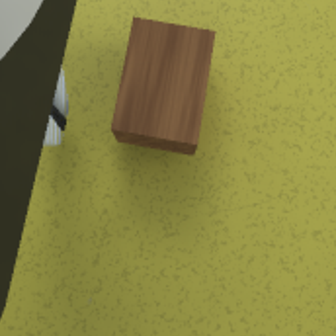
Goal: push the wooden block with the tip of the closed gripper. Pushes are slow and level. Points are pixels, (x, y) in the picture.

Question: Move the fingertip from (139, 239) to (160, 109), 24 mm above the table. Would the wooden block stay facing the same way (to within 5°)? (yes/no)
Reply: yes
